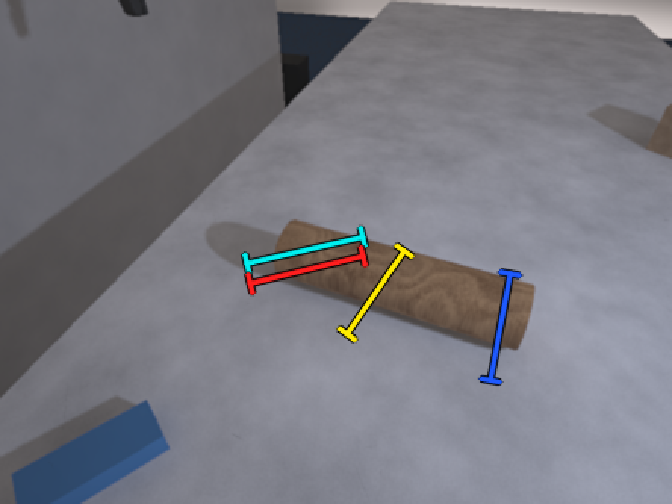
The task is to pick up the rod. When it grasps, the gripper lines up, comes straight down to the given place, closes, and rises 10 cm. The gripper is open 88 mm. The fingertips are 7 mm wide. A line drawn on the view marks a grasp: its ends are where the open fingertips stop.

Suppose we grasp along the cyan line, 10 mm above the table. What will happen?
It slips out as the fingers close.
